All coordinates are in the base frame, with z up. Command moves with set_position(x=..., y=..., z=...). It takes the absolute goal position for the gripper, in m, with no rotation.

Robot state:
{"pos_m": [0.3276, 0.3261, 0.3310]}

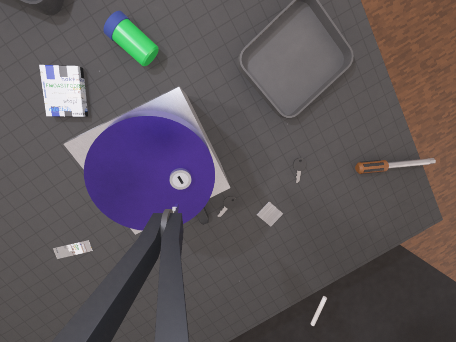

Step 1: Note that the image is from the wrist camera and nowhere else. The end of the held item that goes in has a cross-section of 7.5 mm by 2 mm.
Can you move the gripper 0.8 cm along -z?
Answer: set_position(x=0.3276, y=0.3261, z=0.3230)
